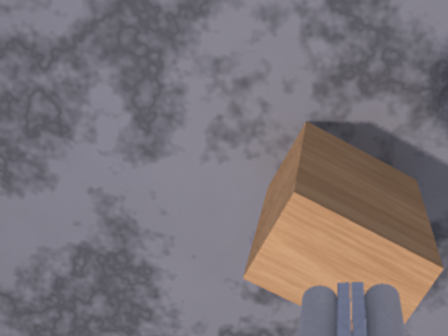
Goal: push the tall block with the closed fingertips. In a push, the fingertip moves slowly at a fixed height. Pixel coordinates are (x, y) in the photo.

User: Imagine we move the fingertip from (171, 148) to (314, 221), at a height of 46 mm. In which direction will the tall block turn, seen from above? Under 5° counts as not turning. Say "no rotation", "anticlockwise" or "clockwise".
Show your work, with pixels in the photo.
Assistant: In the photo, it goes mostly right.
The center of mass is at (342, 221). Projected to the push's height, it's at (342, 235).
The push's line passes through the center of mass.
Pushing right, through the center of mass, slides it with almost no turn.
Answer: no rotation
